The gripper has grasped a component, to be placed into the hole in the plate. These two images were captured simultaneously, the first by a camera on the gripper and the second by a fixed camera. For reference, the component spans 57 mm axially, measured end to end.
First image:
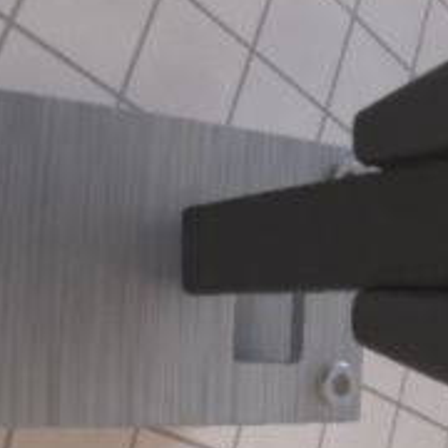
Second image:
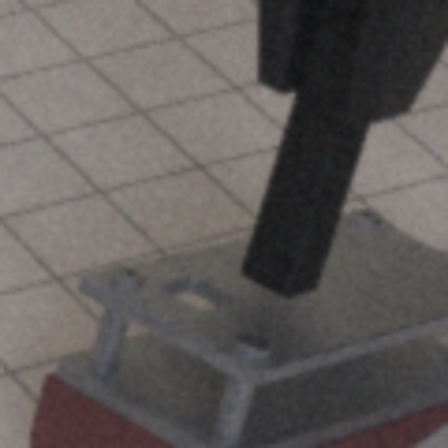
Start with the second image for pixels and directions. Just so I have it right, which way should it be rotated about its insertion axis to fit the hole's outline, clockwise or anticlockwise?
Clockwise

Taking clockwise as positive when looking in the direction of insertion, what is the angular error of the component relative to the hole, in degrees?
-3°

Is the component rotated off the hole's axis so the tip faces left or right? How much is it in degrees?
left, 1 degree

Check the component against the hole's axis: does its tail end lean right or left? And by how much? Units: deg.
right, 1 degree

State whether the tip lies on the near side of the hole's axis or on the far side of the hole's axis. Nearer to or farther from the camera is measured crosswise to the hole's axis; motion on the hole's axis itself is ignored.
far side

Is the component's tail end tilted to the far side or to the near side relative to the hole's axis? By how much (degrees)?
near side, 1 degree

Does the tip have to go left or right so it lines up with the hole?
left

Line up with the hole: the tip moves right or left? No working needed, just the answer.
left

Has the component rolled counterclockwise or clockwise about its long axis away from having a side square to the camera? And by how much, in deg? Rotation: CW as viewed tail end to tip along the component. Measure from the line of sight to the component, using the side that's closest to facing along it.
Hard to tell from this view: somewhere between 41 degrees clockwise and 13 degrees clockwise. I'd look again from closer, or from another side.
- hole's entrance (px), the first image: (269, 321)
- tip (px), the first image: (220, 251)
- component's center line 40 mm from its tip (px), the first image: (442, 228)
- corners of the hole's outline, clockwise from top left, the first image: (235, 276), (306, 282), (302, 364), (231, 363)
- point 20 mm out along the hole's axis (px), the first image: (363, 326)
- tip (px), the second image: (278, 281)
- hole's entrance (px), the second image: (199, 293)
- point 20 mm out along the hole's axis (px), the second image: (229, 186)
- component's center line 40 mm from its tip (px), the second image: (346, 66)
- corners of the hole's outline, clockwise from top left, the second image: (155, 284), (194, 275), (243, 301), (204, 311)
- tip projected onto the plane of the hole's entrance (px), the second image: (271, 303)
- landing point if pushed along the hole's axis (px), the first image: (203, 252)
